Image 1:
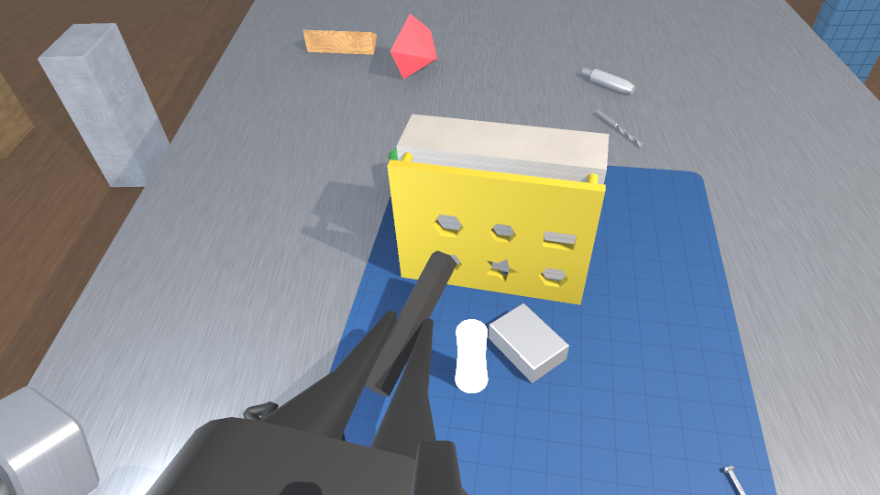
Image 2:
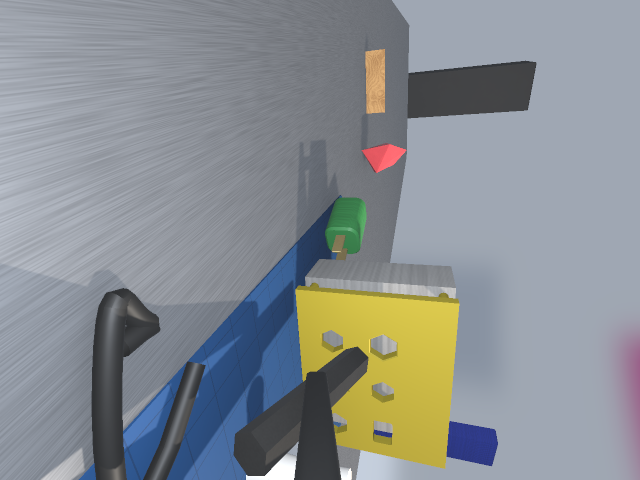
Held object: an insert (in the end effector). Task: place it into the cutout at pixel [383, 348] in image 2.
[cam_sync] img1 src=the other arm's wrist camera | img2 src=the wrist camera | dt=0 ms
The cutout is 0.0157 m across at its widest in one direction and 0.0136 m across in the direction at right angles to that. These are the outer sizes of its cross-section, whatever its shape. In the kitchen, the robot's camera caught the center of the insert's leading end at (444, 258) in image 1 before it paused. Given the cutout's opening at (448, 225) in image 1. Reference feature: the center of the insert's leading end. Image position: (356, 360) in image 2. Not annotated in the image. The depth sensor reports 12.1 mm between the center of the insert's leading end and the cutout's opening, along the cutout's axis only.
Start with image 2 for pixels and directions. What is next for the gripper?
Tilt the insert's rear end 17° right and 10° away from the camera, pivoting on its leading end. Roll it 4° counterclockwise, as seen from its rear end. Move the insert 1.16 cm right and 0.26 cm toward the camera. Then slide it straight in.
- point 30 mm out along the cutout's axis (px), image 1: (434, 268)
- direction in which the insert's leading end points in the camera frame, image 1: [0.43, -0.81, 0.41]
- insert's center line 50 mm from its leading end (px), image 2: (297, 412)
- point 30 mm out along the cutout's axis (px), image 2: (375, 390)
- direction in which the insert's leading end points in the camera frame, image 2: [0.52, -0.06, 0.85]
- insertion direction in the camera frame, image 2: [0.28, -0.30, 0.91]
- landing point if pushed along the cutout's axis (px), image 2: (360, 345)
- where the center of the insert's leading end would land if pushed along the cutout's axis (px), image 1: (449, 242)
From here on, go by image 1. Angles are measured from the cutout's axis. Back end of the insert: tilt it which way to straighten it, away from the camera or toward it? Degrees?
Toward the camera, 18°
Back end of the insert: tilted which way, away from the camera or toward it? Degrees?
Away from the camera, 18°
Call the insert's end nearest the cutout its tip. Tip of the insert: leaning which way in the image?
Right
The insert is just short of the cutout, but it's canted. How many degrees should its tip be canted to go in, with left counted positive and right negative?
+9°
